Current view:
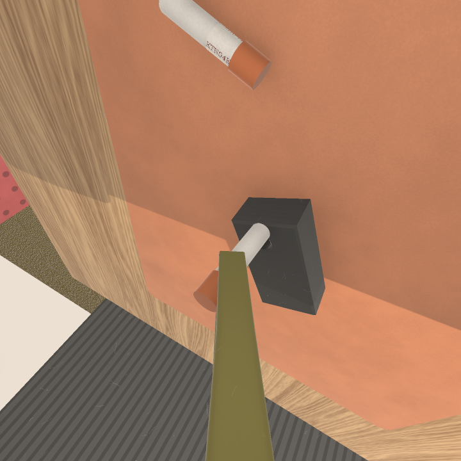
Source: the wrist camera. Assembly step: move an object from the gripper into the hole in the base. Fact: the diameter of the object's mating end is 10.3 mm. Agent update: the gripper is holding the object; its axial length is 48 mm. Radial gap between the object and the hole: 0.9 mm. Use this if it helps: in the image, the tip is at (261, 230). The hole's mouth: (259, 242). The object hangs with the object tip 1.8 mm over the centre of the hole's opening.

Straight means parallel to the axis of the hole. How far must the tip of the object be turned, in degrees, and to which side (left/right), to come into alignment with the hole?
5 degrees, left
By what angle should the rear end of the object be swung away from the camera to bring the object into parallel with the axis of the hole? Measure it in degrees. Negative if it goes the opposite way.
-3
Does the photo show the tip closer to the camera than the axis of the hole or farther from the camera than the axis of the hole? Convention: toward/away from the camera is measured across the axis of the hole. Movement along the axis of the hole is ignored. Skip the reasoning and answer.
closer
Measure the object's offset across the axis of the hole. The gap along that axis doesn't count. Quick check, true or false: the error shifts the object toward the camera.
True
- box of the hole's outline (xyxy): [249, 234, 269, 250]
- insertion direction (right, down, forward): [0.47, -0.64, 0.61]
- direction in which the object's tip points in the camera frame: [0.55, -0.62, 0.55]
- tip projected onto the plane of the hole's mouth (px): (263, 228)
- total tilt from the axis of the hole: 6°
